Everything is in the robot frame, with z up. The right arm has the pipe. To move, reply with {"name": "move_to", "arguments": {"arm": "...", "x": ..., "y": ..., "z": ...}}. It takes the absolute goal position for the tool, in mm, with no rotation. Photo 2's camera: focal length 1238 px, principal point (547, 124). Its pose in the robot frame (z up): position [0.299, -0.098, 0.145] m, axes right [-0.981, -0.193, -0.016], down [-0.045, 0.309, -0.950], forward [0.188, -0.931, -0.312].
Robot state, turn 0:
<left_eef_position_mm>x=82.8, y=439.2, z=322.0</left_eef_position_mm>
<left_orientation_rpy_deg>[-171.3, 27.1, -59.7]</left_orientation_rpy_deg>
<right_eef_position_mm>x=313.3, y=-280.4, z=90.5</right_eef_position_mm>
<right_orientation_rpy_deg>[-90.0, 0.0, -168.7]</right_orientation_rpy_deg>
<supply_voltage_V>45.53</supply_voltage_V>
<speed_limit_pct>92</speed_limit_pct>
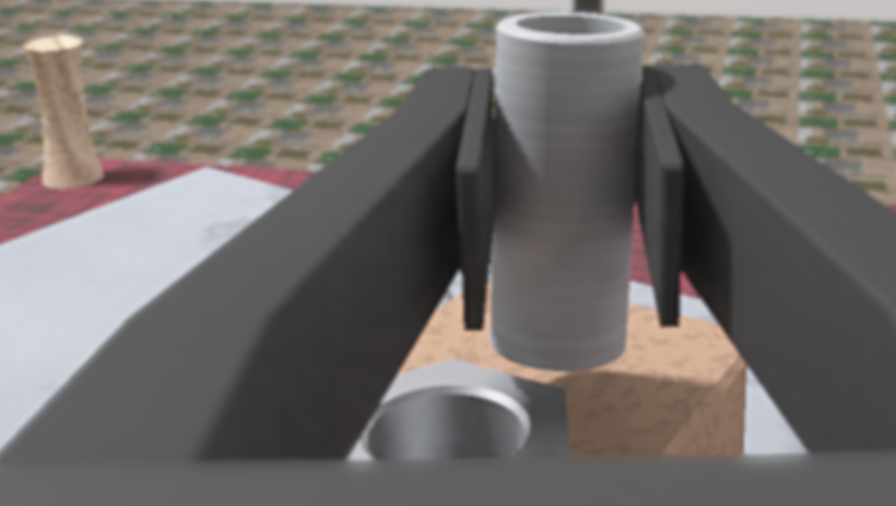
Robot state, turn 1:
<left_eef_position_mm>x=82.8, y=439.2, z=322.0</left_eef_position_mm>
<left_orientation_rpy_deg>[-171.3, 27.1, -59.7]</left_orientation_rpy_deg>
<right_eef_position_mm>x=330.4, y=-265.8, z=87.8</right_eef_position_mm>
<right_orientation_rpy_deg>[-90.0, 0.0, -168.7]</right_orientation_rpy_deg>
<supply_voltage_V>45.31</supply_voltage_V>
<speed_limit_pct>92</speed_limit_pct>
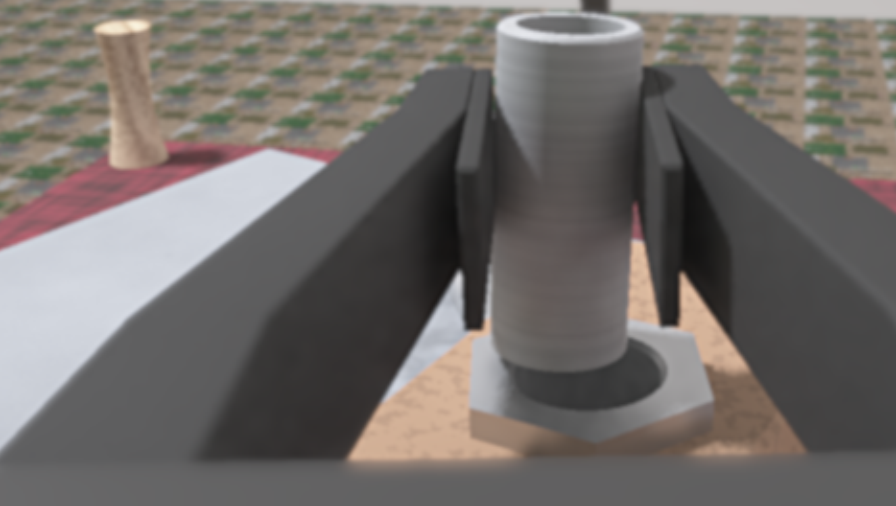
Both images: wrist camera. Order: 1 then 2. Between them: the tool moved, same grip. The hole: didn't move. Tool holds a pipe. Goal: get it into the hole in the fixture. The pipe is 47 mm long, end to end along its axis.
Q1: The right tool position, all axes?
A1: x=330.4, y=-265.8, z=87.8

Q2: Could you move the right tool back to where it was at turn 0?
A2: {"name": "move_to", "arguments": {"arm": "right", "x": 313.3, "y": -280.4, "z": 90.5}}

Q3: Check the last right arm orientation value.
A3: [-90.0, 0.0, -168.7]

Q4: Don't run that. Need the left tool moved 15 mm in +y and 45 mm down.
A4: {"name": "move_to", "arguments": {"arm": "left", "x": 82.8, "y": 454.2, "z": 277.0}}
